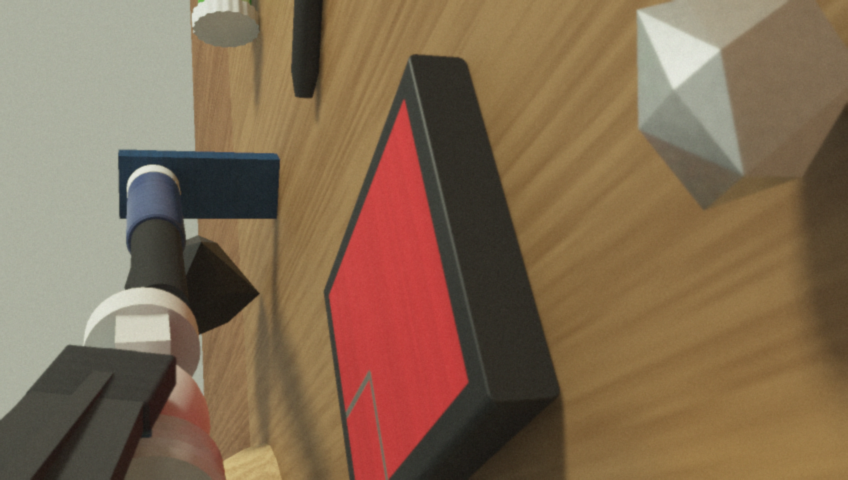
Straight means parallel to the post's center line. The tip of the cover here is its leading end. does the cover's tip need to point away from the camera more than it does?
no
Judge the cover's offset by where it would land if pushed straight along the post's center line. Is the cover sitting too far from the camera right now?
No
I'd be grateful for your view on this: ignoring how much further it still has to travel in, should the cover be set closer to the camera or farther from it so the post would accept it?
farther
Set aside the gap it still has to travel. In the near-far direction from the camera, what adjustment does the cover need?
Move it farther from the camera.
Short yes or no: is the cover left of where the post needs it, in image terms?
Yes
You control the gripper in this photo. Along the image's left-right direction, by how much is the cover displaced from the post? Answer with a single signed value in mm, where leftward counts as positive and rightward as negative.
+4.0 mm
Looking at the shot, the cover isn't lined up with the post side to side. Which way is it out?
Left
